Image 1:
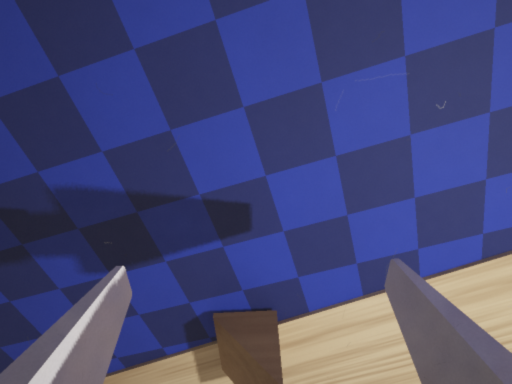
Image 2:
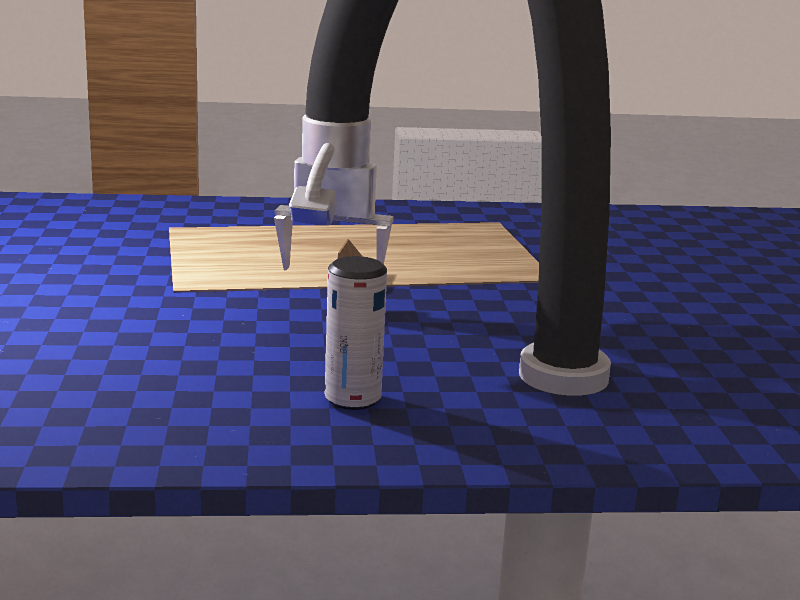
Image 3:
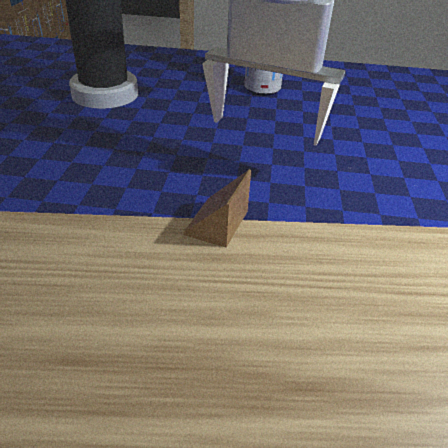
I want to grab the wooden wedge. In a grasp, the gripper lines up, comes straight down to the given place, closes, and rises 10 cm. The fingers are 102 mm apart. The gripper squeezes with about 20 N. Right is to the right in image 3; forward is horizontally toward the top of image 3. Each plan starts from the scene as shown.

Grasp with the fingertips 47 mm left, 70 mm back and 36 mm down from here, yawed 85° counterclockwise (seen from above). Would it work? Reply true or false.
true

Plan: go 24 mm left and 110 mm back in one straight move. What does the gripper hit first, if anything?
Nothing

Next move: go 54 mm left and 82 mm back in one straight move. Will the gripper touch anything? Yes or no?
No
